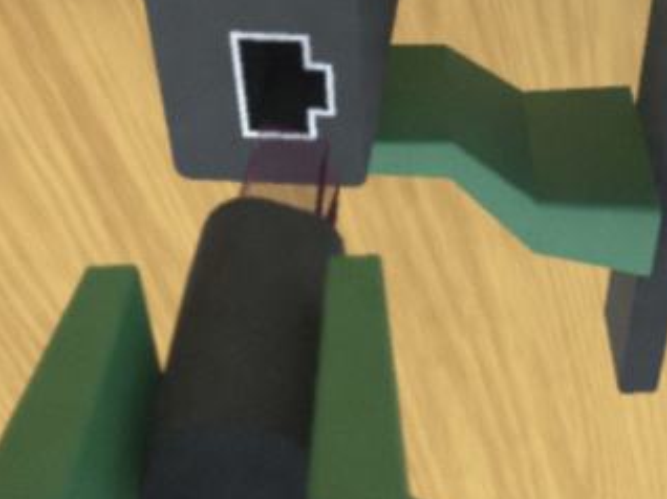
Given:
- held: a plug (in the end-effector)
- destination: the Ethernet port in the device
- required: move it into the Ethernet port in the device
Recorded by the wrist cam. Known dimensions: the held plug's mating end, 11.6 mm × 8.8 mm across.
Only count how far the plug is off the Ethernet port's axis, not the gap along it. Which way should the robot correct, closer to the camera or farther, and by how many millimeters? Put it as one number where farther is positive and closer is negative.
-1.4 mm
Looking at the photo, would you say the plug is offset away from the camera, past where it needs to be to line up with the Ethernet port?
Yes
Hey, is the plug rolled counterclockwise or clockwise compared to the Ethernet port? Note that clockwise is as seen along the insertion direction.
clockwise
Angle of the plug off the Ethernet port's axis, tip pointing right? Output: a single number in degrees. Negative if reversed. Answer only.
-3
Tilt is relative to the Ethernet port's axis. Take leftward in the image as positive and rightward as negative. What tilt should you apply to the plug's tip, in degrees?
-3°
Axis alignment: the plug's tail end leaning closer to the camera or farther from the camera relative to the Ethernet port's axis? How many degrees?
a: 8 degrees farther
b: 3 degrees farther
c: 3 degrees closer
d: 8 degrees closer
d
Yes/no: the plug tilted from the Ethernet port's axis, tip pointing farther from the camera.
yes
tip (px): (280, 178)
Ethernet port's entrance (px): (274, 87)
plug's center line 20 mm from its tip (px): (260, 300)
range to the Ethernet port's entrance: 12.6 cm
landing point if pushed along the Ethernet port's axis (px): (299, 106)
